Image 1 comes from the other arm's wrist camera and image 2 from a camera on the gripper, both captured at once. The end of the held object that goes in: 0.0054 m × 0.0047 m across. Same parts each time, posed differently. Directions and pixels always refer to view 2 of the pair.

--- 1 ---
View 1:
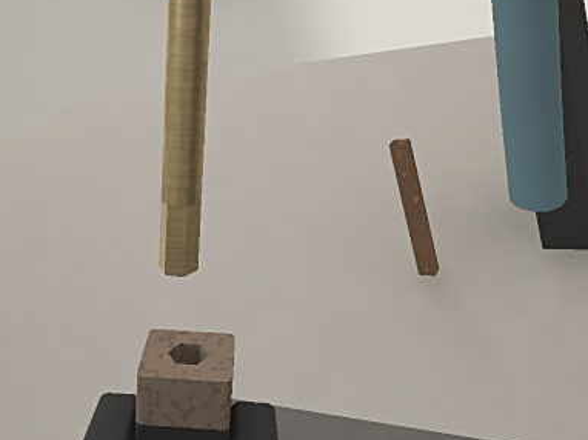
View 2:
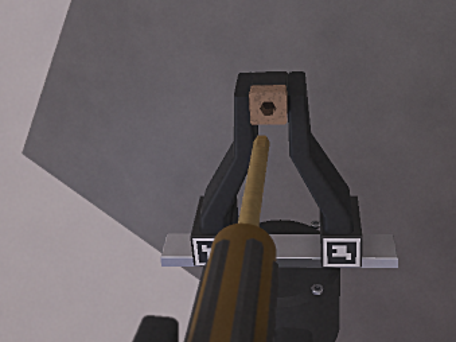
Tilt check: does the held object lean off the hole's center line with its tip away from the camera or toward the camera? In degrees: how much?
Away, 2°
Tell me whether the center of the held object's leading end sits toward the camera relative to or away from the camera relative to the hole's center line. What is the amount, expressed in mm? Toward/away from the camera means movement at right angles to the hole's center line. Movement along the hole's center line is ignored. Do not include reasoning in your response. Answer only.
Away, 5.8 mm
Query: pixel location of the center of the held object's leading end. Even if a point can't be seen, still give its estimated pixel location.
x=262, y=141
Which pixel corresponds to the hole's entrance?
x=268, y=108

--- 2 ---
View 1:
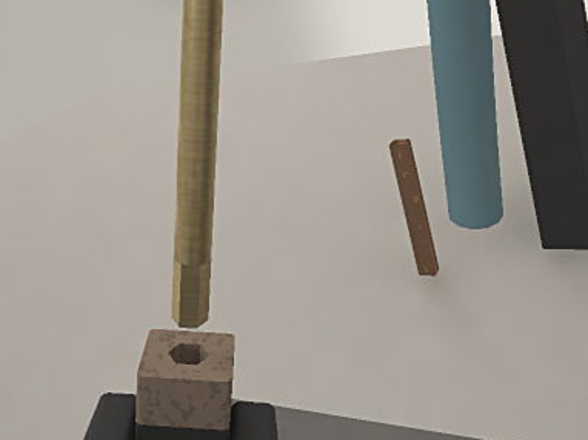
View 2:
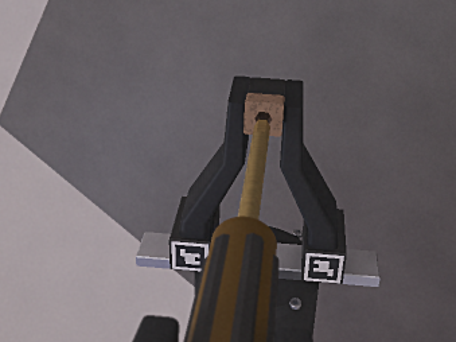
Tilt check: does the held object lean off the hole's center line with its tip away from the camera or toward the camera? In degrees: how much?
0°
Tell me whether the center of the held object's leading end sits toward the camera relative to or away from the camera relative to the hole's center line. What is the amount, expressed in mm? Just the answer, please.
0.0 mm
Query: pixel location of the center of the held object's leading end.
x=262, y=125
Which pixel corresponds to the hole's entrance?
x=263, y=119

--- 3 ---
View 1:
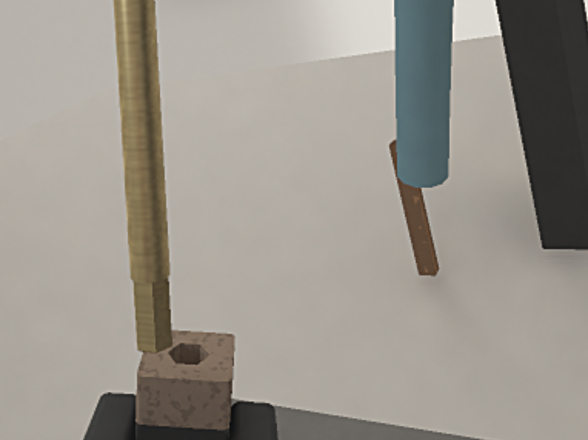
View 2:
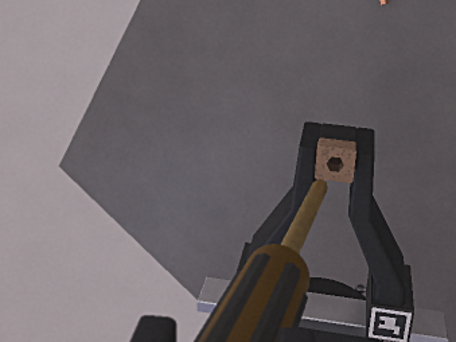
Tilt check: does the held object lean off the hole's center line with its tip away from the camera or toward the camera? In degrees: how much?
Away, 5°
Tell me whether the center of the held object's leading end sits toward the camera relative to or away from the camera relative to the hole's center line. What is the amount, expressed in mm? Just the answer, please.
Away, 6.5 mm
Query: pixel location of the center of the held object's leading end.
x=320, y=185
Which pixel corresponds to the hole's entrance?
x=335, y=164

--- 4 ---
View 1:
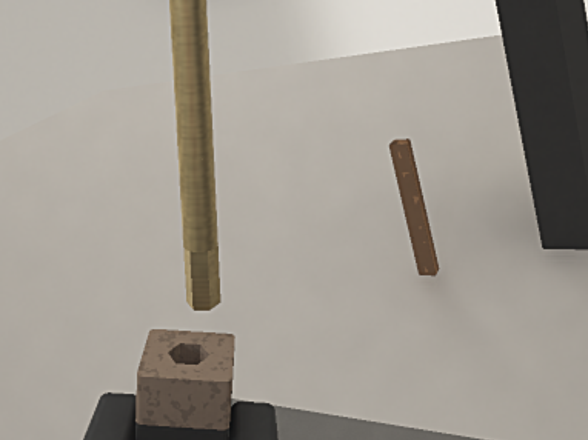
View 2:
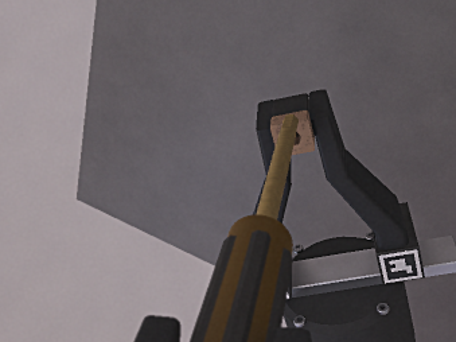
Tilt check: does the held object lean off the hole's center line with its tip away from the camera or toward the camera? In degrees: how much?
Toward, 1°
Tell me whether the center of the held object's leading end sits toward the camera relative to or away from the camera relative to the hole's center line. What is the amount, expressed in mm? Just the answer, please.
Toward, 8.4 mm
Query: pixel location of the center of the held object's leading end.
x=291, y=120
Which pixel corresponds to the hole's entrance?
x=292, y=138

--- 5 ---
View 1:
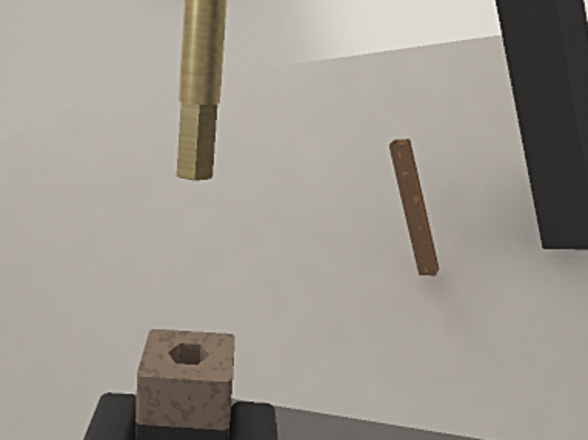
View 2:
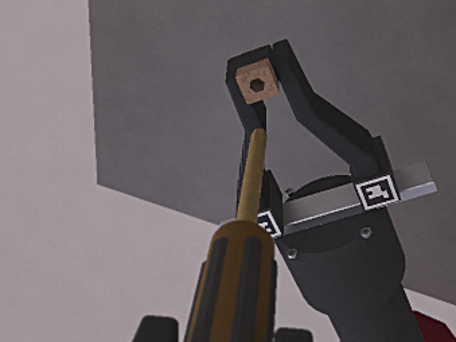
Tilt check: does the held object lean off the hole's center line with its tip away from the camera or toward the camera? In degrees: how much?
Away, 4°
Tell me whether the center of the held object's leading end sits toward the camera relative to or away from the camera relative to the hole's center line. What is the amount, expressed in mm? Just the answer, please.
Away, 5.0 mm
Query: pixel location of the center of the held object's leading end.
x=259, y=134
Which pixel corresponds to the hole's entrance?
x=257, y=85
